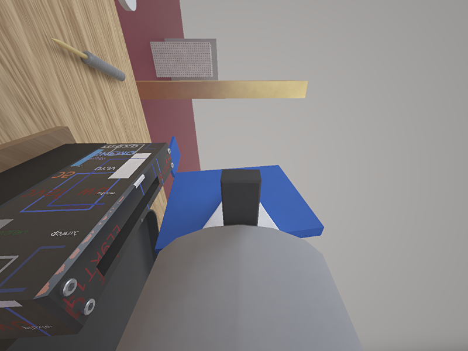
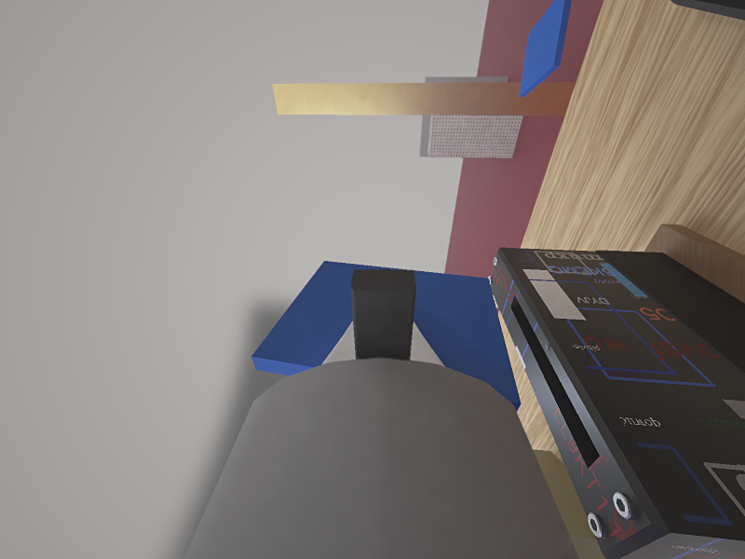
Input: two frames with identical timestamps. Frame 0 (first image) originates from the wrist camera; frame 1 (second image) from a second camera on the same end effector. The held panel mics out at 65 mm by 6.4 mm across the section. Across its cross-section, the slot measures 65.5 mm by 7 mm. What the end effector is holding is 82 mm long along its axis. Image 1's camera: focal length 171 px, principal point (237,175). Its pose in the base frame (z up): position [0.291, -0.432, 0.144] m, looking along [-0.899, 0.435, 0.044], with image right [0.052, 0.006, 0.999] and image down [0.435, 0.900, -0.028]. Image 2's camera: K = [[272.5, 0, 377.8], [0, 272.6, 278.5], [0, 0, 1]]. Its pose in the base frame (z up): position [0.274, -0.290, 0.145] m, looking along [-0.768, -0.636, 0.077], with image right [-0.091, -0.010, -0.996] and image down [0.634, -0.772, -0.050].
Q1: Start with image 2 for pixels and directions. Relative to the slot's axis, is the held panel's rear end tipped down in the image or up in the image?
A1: Up

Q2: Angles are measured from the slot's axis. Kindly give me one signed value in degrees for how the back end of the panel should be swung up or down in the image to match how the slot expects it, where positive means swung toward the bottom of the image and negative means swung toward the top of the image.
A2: +4.5°

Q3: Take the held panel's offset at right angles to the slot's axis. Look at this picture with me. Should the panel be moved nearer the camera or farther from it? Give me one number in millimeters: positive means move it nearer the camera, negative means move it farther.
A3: +3.9 mm

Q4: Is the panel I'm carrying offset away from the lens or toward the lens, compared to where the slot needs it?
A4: It's offset away from the lens.

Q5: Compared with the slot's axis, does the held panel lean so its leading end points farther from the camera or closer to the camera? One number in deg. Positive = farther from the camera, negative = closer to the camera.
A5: -4.1
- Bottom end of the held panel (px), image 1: (168,204)
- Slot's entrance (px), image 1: (138,212)
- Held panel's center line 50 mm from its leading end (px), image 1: (249,196)
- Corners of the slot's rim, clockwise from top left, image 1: (157,175), (159,183), (103,276), (96,266)
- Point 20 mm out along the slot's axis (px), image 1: (175,210)
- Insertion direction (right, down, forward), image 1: [-1.00, 0.03, -0.04]
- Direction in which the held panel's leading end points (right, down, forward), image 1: [-0.99, 0.08, -0.14]
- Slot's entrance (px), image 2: (541,359)
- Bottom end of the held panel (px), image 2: (498,330)
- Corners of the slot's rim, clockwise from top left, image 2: (514,295), (599,456), (587,468), (510,307)
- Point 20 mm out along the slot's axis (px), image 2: (483,355)
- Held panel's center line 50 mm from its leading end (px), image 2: (369,313)
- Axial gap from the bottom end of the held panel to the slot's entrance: 13.2 mm
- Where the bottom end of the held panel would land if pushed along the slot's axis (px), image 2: (535,333)
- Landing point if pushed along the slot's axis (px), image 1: (146,205)

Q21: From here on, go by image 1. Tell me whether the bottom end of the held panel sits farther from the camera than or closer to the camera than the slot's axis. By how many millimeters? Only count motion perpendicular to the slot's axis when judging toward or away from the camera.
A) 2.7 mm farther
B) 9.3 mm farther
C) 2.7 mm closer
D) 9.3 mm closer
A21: B

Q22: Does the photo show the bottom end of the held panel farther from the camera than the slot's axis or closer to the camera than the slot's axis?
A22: Farther
